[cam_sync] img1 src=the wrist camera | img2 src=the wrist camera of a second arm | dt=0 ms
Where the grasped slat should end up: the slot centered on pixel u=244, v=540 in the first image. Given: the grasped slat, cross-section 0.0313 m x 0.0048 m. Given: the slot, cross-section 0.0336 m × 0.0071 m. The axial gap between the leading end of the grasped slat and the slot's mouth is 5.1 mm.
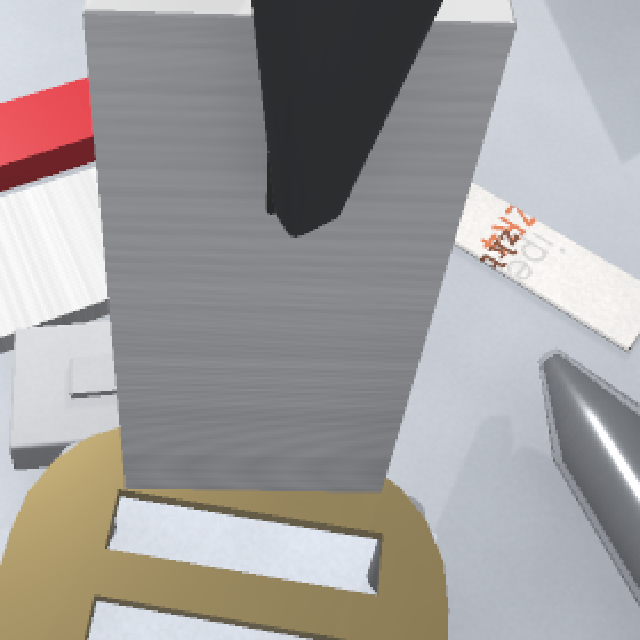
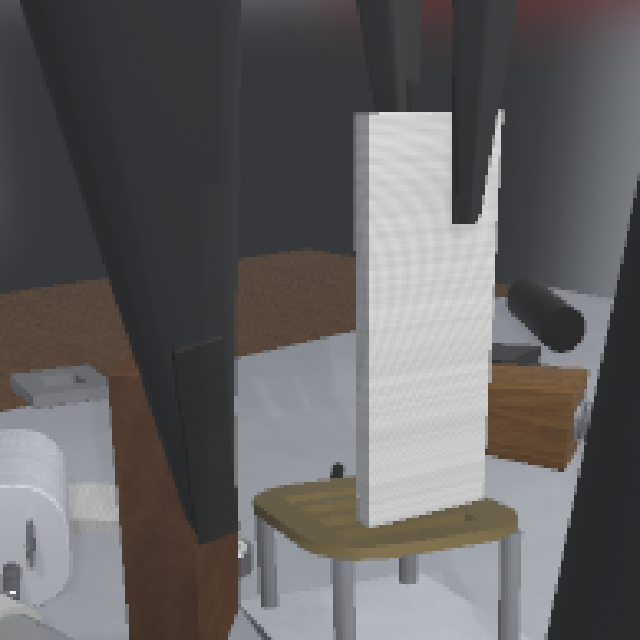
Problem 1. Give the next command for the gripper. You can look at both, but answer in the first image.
Tilt the grasped slat's tail end 2.1° left and 5.4° to the near side, pivoting on its tip. Roll it 8.9° clockwise, as seen from its tail end. Shift the grasped slat 1.0 mm left and 6.7 mm to the near side. Then push it straight in.
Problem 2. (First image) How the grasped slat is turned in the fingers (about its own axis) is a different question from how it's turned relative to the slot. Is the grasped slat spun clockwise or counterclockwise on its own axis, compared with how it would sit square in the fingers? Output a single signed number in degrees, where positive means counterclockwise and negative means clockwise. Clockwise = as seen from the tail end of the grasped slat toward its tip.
-29.0
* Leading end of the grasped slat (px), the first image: (253, 471)
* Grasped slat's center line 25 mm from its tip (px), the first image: (263, 371)
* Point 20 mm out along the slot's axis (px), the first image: (244, 487)
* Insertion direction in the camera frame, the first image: [0.00, 0.64, 0.77]
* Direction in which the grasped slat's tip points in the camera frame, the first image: [-0.04, 0.71, 0.71]
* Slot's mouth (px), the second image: (408, 525)
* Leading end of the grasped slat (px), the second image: (421, 510)
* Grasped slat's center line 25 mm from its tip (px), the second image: (424, 401)
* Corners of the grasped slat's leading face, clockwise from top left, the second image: (357, 521), (469, 494), (483, 500), (369, 528)
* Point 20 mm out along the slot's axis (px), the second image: (407, 439)
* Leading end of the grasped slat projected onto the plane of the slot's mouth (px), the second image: (421, 532)
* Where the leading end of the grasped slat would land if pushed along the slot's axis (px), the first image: (253, 485)
